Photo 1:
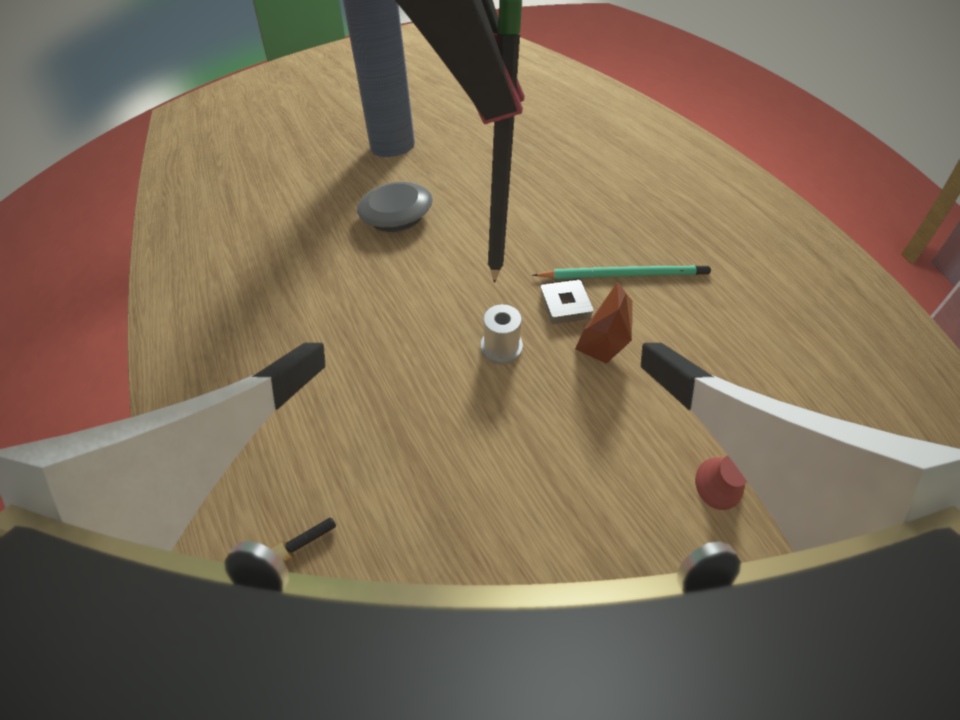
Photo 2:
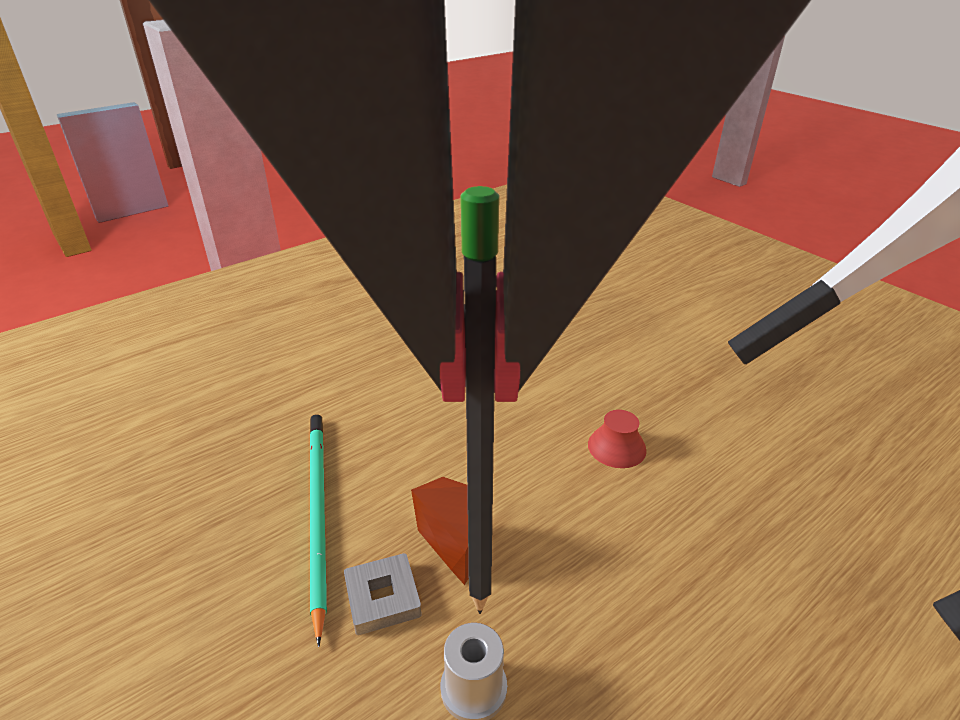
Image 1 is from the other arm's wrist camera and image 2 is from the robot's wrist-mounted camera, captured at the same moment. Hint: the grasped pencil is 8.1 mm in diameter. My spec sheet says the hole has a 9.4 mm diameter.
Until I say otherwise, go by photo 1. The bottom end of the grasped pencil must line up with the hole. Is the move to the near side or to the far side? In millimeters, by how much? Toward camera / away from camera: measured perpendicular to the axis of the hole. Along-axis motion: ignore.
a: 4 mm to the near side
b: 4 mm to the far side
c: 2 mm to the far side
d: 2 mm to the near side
c
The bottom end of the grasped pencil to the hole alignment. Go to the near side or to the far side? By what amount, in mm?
far side, 2 mm
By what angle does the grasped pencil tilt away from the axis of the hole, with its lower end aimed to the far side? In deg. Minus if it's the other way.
0
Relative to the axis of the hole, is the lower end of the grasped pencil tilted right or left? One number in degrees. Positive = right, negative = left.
-2
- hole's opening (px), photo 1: (502, 318)
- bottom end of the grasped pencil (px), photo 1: (494, 282)
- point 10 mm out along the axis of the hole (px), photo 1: (502, 307)
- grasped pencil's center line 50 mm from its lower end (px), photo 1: (499, 206)
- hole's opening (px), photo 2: (473, 649)
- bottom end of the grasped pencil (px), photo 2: (479, 612)
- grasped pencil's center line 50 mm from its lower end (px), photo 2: (479, 510)
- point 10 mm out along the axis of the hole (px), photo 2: (473, 635)
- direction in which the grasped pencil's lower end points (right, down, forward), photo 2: [0.00, 0.82, 0.57]
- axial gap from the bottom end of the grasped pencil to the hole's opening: 32 mm
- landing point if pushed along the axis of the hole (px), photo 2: (479, 662)
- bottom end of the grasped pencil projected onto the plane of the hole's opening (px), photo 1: (494, 320)
